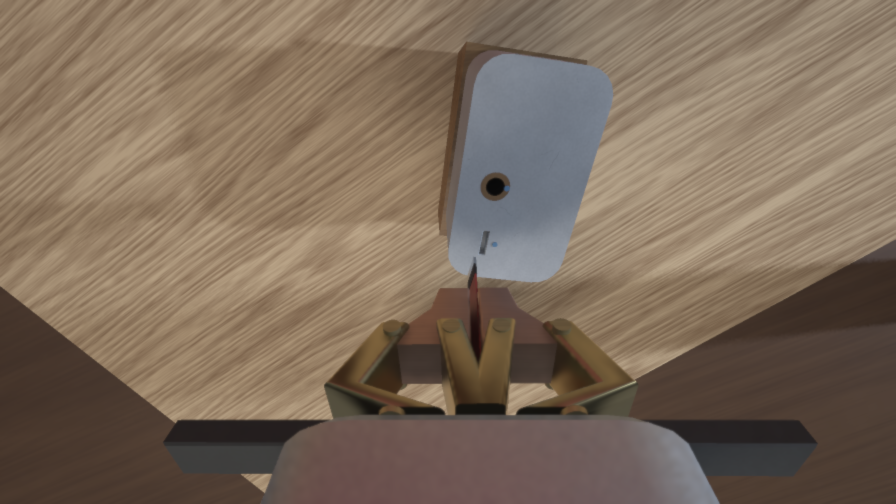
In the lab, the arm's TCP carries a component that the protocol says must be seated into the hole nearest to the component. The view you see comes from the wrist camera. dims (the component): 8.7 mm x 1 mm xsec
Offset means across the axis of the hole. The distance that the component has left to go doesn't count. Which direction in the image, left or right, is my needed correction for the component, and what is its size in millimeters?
Right, 6 mm
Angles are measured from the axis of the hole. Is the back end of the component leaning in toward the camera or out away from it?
away
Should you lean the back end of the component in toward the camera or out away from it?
toward
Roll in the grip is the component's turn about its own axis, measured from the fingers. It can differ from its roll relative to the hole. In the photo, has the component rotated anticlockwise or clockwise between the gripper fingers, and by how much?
It has rotated 15° clockwise between the fingers.
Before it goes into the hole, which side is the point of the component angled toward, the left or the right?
It's angled toward the right.
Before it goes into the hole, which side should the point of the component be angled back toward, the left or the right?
It should be angled back toward the left.
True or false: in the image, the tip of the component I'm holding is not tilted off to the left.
True
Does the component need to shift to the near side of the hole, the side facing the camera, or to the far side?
near
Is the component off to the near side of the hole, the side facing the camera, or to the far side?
far
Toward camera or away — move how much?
2 mm toward the camera.
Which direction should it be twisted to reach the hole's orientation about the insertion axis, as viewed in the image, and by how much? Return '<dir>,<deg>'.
counterclockwise,5
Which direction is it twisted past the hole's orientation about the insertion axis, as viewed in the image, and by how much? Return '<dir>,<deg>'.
clockwise,5
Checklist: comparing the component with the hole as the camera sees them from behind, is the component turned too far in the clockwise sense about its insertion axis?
Yes
